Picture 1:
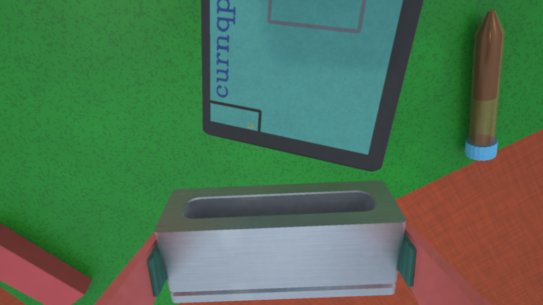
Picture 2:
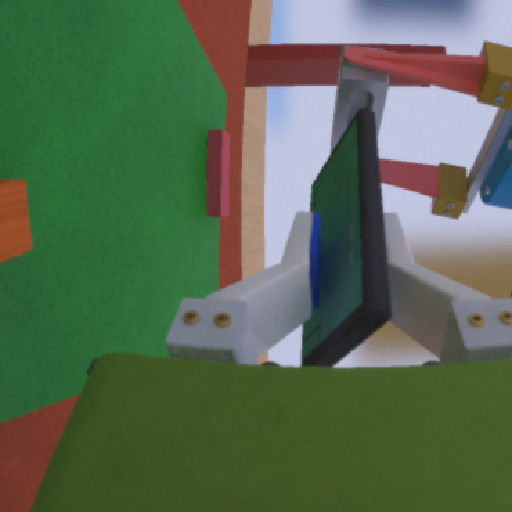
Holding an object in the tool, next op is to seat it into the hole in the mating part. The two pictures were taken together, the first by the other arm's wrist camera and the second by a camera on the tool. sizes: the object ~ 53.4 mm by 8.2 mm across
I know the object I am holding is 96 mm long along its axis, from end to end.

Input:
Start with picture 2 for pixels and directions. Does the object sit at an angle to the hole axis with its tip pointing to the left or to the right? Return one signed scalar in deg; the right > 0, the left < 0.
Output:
-1
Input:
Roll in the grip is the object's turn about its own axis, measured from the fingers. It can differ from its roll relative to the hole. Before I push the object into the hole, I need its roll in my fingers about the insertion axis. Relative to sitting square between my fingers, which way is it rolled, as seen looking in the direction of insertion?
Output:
Clockwise
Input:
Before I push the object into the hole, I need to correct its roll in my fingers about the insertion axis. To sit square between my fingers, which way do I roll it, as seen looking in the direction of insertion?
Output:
Counterclockwise
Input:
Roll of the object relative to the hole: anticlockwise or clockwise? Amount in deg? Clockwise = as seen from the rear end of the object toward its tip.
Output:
21° clockwise
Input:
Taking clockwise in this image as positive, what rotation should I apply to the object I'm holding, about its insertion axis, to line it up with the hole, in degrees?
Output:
-21°
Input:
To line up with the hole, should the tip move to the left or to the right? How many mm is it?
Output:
6.8 mm right
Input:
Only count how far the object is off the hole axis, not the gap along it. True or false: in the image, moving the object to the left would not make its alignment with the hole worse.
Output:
False
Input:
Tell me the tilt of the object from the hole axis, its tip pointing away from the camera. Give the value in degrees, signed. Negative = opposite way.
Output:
7
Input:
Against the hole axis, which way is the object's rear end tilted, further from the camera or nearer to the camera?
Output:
Nearer
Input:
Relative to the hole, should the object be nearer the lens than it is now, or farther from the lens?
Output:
Farther
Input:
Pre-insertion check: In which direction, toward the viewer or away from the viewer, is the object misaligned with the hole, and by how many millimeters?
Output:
Toward the viewer, 3.7 mm
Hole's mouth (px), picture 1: (278, 203)
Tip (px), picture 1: (286, 147)
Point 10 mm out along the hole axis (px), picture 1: (277, 173)
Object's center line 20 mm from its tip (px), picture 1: (293, 79)
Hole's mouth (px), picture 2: (355, 135)
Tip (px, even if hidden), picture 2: (341, 151)
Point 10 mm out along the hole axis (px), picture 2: (355, 150)
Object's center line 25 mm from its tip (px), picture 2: (340, 190)
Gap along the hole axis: 14.6 mm
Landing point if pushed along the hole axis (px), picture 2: (341, 129)
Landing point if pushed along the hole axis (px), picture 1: (287, 190)
